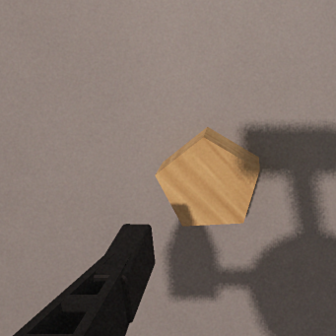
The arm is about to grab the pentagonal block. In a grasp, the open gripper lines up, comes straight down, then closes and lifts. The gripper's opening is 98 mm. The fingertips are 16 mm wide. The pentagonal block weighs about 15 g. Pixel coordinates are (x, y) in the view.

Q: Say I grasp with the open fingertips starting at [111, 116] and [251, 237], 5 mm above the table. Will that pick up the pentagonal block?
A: Yes.
